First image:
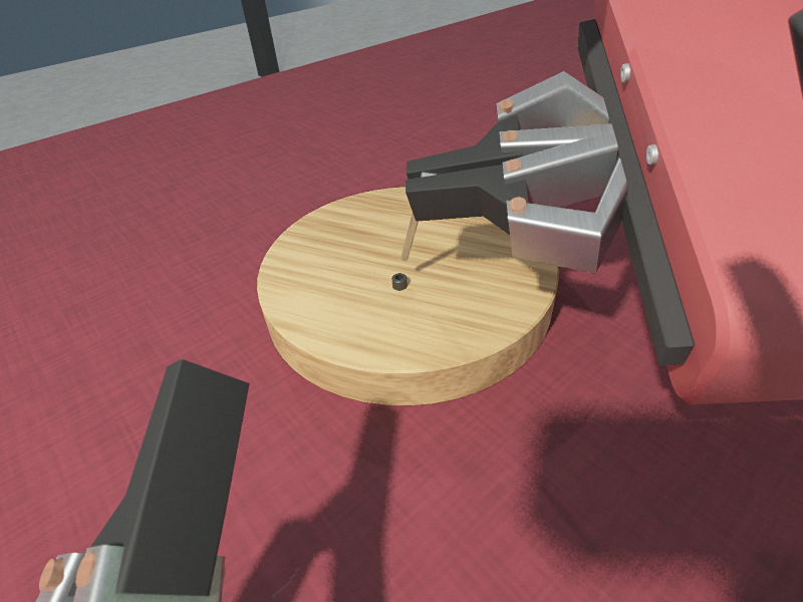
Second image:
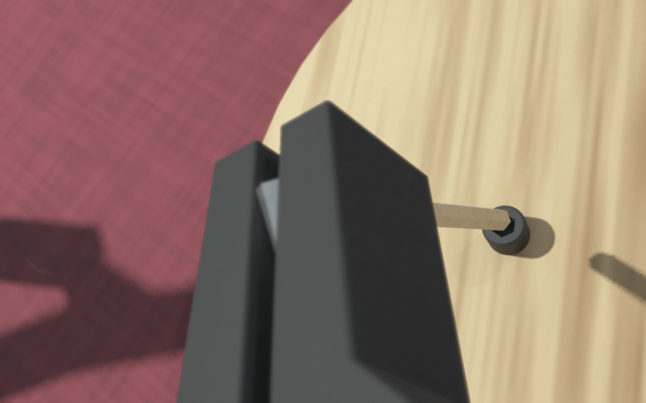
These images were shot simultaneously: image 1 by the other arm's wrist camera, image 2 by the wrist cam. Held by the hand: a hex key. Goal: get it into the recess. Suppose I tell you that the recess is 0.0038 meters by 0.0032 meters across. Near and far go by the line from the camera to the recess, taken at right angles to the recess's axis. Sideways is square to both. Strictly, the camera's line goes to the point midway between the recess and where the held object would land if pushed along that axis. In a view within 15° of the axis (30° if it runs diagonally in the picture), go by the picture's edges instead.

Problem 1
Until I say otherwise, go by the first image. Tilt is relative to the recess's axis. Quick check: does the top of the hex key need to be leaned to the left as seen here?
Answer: Yes.

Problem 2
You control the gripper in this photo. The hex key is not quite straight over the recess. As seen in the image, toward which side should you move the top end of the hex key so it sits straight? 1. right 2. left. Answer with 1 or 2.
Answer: 2

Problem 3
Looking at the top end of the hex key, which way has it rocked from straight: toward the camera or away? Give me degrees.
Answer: Toward the camera, 18.3°

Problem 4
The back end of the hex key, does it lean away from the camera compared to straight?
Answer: No

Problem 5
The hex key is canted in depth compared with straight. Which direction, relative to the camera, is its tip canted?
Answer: Away from the camera

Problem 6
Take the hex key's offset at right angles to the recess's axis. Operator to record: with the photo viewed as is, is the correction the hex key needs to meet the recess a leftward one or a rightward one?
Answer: Leftward

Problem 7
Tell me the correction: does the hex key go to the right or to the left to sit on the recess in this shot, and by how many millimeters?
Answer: To the left, 2.5 millimeters

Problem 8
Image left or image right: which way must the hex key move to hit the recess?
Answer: Image left

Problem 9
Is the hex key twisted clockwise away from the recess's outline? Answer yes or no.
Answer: No

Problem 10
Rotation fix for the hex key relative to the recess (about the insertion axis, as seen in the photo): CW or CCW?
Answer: CW

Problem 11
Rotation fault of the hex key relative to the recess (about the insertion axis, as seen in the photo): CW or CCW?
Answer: CCW
